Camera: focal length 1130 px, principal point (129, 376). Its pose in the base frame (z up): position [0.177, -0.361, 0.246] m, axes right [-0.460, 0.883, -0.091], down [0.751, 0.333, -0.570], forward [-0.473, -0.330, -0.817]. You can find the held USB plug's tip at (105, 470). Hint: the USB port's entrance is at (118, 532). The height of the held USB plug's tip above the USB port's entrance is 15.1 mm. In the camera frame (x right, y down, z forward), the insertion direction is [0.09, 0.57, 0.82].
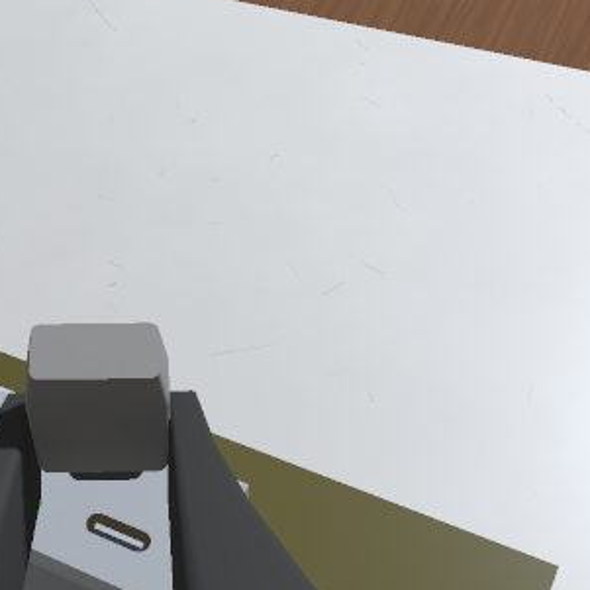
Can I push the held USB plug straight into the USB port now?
Not yet. Tilt the held USB plug's tail end 2.5° to the left and 8.6° further from the camera, pivoting on its lower end. Turn it 27.4° clockwise, as seen from its tail end. Then guide it straight in.

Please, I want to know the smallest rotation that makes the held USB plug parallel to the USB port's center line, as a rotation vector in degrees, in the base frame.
[7, -5, 0]

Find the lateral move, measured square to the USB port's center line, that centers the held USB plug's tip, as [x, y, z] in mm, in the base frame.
[0.1, -0.1, 0.0]
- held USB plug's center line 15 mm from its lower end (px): (100, 413)
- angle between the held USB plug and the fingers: 45.4°
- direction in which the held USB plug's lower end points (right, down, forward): [0.02, 0.45, 0.89]
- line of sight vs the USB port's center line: 27.6°
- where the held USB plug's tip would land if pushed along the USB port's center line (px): (119, 532)
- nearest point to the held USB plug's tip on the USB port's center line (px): (104, 470)
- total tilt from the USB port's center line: 9.0°
